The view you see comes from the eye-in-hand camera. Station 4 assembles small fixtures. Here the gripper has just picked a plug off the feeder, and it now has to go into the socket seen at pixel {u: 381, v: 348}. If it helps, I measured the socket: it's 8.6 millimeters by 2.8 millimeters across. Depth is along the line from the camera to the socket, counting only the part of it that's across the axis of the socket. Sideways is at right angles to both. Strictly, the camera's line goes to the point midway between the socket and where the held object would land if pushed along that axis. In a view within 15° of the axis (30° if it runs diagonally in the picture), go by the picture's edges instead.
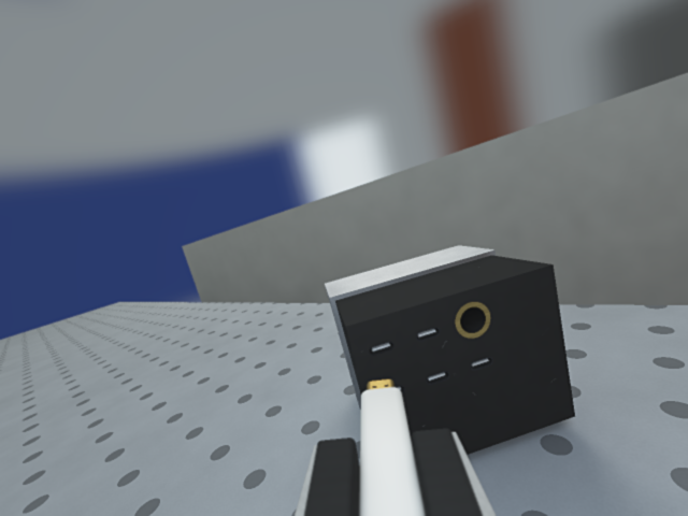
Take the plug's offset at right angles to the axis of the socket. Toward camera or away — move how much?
3 mm toward the camera.

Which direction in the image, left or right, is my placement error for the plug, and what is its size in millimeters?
Left, 6 mm

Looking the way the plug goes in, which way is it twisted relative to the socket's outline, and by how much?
Clockwise, 5.1°

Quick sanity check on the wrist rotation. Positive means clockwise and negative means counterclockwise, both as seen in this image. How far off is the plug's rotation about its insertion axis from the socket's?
5.1°

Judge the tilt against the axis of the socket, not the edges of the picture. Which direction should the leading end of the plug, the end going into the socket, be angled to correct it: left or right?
left

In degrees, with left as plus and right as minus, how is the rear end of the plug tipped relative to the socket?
+12.2°
